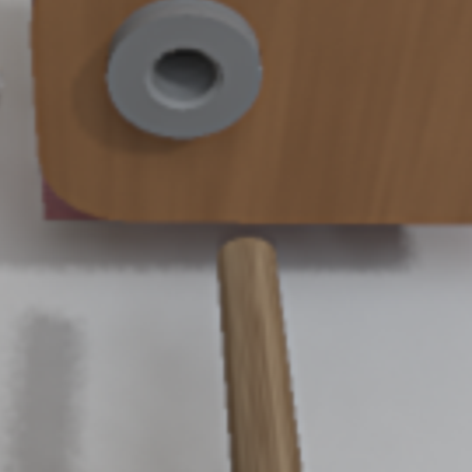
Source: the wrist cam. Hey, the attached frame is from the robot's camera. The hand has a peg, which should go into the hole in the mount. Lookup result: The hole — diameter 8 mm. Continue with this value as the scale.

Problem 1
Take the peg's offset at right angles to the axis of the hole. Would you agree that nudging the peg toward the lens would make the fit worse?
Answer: No

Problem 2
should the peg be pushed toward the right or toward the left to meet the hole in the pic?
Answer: toward the left
